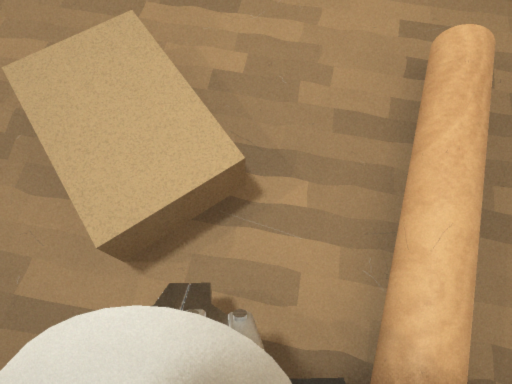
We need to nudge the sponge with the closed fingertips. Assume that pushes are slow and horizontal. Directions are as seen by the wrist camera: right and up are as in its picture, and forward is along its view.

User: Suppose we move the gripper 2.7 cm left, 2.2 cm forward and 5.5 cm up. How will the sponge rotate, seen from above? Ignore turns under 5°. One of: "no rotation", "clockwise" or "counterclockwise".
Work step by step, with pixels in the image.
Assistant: The push goes from (191, 306) to (141, 170).
In the image, it goes mostly up.
The center of mass is at (128, 128).
The push's line passes through the center of mass.
Pushing up, through the center of mass, slides it with almost no turn.
Answer: no rotation
